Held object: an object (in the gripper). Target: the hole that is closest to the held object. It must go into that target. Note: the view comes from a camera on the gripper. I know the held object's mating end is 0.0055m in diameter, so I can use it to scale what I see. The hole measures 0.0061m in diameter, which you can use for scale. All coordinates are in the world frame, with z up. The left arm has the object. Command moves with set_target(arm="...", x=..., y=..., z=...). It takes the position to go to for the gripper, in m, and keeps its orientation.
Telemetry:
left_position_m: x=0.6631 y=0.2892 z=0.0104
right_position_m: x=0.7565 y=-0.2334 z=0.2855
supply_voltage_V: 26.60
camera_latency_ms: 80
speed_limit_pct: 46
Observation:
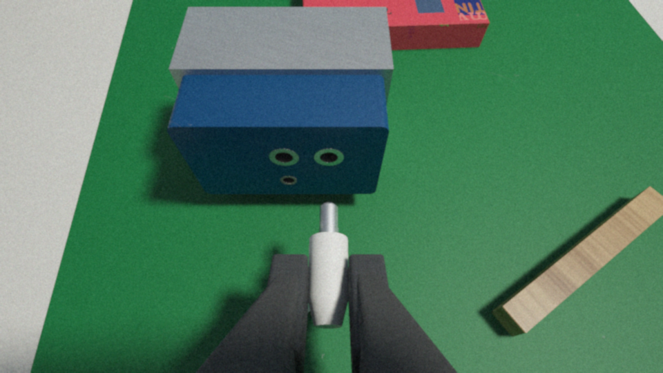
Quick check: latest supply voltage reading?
26.60 V
